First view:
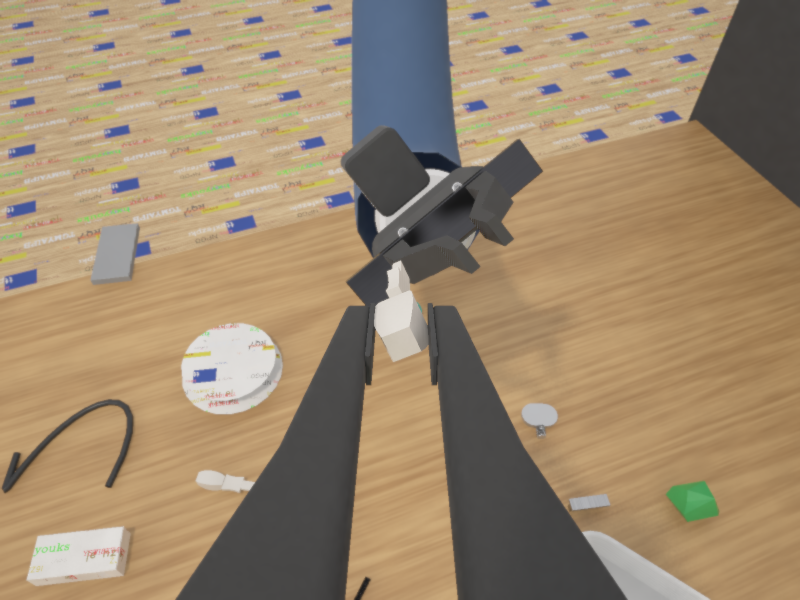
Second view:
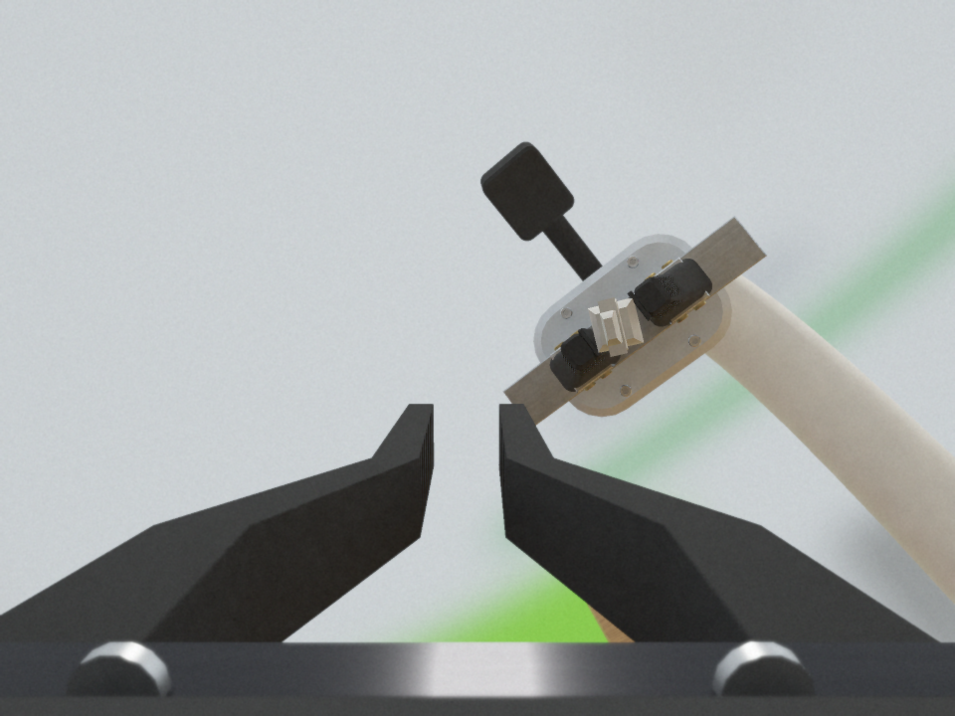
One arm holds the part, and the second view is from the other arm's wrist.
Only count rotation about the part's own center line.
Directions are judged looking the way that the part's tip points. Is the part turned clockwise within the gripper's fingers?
no
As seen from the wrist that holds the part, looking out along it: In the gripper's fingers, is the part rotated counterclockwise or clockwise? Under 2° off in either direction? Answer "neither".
counterclockwise
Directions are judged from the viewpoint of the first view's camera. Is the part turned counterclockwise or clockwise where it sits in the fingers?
counterclockwise
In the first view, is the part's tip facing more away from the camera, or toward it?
away
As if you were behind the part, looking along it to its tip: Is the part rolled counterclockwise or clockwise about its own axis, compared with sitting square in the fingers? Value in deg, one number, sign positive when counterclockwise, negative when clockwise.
24
